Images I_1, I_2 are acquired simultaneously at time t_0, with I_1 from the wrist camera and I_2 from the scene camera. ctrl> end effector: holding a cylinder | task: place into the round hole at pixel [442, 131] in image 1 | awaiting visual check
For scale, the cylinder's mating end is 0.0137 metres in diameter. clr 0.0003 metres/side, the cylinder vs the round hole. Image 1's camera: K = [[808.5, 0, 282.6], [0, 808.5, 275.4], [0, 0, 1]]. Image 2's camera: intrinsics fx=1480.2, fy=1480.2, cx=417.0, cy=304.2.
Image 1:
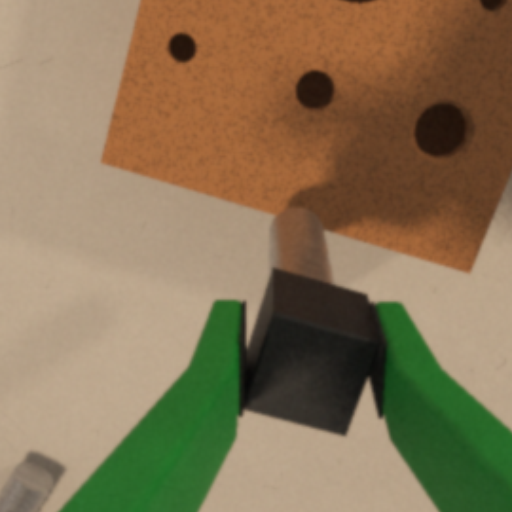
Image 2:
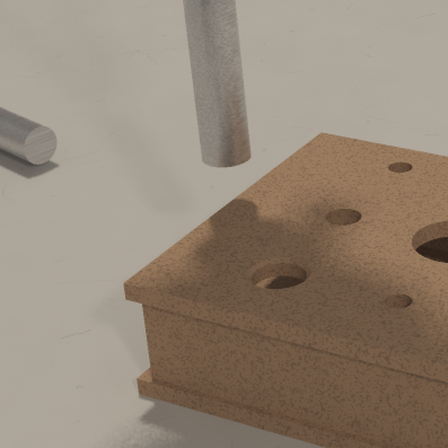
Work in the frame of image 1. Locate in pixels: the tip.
(296, 234)
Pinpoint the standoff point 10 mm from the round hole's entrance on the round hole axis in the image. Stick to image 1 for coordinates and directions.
(451, 137)
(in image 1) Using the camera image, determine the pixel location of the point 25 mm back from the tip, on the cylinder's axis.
(299, 267)
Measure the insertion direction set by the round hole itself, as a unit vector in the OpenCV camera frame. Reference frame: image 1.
[-0.03, -0.32, 0.95]
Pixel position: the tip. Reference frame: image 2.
(226, 157)
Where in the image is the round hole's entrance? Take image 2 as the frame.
(279, 273)
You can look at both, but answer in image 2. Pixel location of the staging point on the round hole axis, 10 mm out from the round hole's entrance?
(276, 238)
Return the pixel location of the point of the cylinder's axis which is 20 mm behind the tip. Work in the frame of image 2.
(219, 89)
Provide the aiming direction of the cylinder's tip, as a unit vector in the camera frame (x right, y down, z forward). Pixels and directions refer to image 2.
[0.04, 0.87, 0.49]
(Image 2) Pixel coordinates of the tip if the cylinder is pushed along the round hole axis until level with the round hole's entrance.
(230, 202)
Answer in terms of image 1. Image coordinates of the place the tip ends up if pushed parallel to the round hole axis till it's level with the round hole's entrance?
(294, 220)
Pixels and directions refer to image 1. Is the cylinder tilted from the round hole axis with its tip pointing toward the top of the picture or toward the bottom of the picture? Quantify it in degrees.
1° up
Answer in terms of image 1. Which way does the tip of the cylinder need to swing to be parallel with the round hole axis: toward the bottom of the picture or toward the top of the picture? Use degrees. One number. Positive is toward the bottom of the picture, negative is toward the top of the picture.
1
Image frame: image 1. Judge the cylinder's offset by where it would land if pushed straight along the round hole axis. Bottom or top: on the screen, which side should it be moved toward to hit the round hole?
top
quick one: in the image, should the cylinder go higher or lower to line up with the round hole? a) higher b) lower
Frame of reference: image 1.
a
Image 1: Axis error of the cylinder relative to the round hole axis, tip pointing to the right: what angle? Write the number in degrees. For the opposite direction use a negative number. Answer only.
1
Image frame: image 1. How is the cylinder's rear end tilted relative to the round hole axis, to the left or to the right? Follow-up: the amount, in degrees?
1° left
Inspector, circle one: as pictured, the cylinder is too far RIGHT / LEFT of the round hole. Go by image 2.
Left
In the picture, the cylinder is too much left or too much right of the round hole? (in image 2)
Too much left
